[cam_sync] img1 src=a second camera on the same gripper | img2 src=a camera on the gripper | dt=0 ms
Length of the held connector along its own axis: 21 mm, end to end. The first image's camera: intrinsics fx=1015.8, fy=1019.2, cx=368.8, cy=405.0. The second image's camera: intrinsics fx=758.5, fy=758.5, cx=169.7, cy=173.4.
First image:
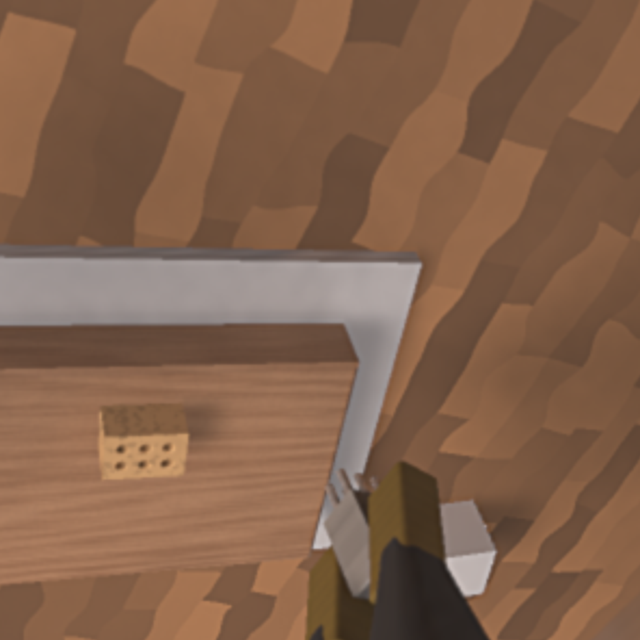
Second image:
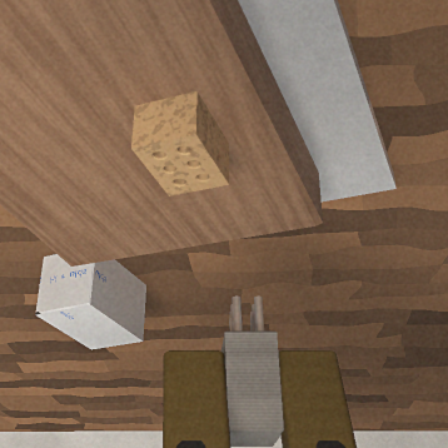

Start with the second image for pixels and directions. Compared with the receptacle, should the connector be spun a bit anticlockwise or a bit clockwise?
anticlockwise
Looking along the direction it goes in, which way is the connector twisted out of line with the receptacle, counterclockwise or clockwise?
It's twisted 23.2° clockwise out of line.
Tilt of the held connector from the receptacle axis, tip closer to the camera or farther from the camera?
closer
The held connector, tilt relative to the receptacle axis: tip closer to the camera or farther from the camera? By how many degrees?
closer, 3.8°
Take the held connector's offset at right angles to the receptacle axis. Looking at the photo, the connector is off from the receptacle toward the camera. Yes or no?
No
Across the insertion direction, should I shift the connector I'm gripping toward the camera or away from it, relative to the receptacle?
I should shift it toward the camera.
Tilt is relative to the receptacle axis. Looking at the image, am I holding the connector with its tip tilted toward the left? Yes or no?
Yes
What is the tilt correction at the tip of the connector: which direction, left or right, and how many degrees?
Right, 2.0°
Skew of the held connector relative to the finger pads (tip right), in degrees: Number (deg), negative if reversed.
0.0
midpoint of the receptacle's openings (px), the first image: (145, 457)
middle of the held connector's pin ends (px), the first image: (351, 482)
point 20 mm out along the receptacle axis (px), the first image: (161, 557)
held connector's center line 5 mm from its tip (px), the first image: (362, 505)
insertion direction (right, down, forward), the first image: [-0.27, -0.67, 0.69]
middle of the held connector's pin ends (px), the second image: (245, 305)
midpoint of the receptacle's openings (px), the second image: (181, 167)
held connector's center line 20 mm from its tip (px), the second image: (252, 431)
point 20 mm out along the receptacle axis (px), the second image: (176, 303)
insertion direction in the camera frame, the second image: [0.04, -0.83, 0.55]
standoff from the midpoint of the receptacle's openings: 6 mm
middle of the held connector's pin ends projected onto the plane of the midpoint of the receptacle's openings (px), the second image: (244, 270)
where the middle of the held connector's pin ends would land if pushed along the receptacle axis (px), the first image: (341, 455)
